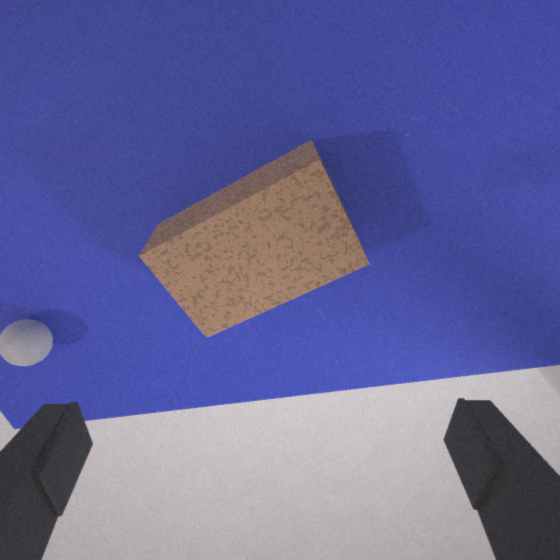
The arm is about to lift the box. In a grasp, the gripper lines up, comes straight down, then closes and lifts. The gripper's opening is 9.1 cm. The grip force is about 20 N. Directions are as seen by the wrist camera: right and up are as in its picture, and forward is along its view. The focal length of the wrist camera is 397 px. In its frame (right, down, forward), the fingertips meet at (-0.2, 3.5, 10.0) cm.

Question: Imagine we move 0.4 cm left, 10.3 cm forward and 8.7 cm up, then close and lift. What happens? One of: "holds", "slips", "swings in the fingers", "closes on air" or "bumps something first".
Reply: slips

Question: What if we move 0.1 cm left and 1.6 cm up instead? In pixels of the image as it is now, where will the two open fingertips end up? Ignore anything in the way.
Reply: (81, 356) and (444, 354)

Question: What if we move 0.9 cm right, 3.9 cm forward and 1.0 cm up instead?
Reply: (166, 354) and (426, 353)
